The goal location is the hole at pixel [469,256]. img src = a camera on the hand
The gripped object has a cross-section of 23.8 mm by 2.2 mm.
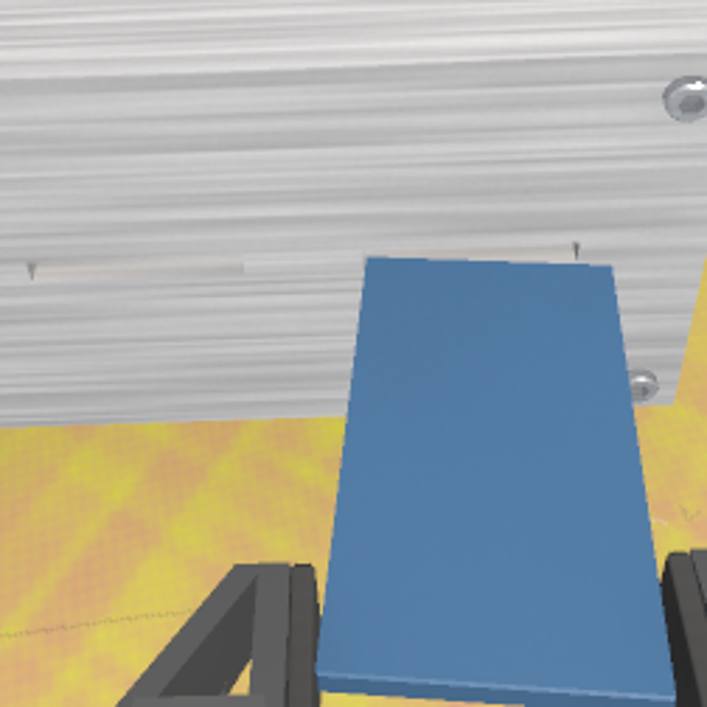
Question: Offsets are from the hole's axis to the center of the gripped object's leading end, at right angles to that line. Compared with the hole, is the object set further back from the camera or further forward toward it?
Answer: Further forward
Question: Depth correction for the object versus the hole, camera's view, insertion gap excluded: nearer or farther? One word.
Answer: farther
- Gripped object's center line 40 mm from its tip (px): [492, 660]
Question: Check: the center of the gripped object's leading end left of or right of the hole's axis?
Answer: Right
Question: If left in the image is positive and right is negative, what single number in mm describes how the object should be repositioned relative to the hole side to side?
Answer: +2 mm
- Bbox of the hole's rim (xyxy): [361, 243, 579, 270]
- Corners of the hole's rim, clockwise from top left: [361, 250], [579, 243], [577, 262], [362, 270]
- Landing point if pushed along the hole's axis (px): [474, 164]
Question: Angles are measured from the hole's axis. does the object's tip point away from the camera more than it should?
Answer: yes
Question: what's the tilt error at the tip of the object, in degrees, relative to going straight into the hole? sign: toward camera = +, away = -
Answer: -9°
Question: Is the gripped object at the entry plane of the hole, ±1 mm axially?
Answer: No
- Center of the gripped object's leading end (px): [487, 268]
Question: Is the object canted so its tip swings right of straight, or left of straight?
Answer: Right
